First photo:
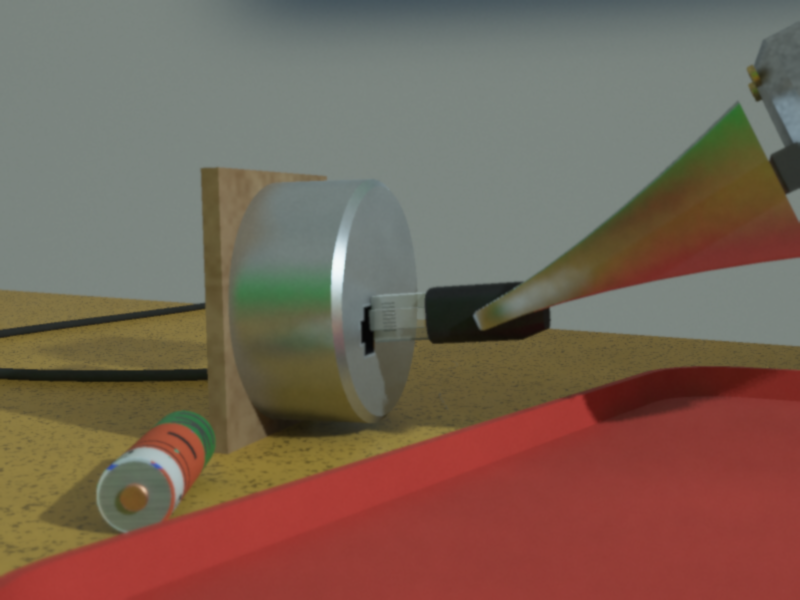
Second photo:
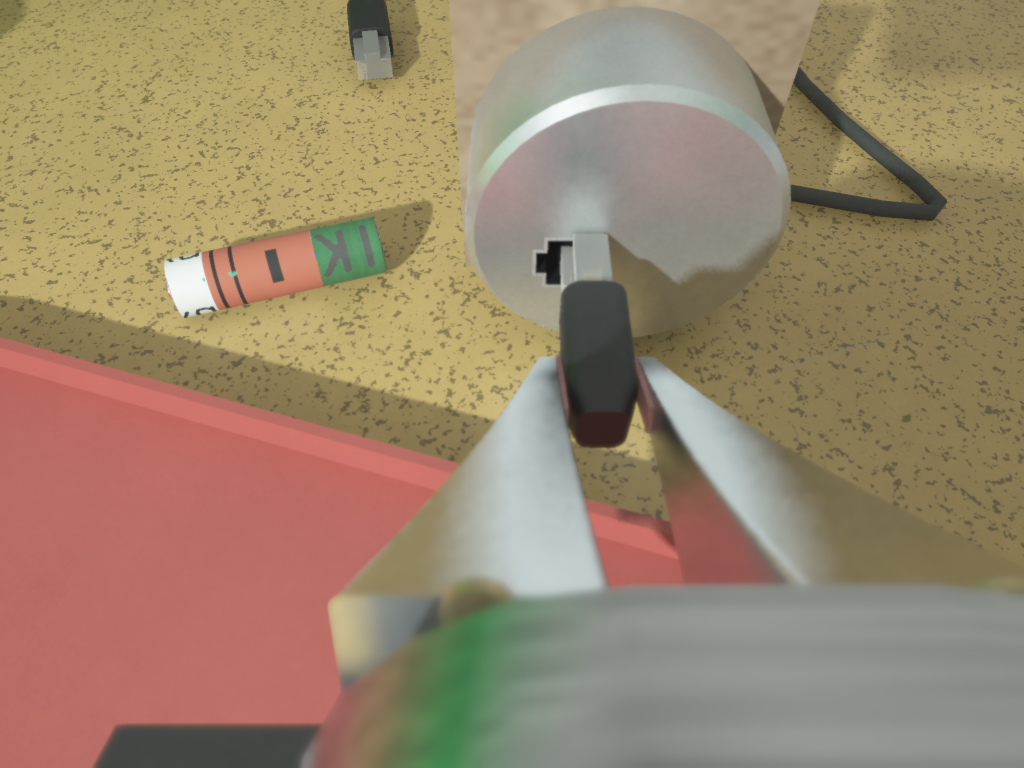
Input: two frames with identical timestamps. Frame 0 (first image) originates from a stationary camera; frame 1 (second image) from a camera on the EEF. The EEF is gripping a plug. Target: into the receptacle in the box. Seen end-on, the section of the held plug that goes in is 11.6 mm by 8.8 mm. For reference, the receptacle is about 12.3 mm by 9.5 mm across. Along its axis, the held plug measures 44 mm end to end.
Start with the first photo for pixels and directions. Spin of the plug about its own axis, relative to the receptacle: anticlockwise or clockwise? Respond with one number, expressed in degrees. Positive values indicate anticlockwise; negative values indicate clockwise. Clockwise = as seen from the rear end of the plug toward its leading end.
0
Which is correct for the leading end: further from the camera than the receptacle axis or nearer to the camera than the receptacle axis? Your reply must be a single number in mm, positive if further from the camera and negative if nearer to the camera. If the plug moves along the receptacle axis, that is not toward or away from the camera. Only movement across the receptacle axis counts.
4.4
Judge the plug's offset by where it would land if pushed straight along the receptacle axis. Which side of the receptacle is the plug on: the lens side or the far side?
the far side
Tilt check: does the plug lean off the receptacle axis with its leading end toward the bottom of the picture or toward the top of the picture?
Down
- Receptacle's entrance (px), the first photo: (368, 330)
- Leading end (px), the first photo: (376, 318)
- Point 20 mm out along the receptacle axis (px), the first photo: (444, 330)
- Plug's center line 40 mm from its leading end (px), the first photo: (529, 310)
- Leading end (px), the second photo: (588, 256)
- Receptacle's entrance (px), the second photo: (564, 263)
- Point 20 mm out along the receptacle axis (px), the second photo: (567, 336)
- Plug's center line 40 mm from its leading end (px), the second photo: (600, 410)
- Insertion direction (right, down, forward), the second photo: [0.01, -0.79, 0.61]
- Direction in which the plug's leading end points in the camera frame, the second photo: [0.02, -0.76, 0.65]
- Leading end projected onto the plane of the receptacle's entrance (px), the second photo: (588, 254)
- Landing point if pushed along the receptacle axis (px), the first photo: (374, 318)
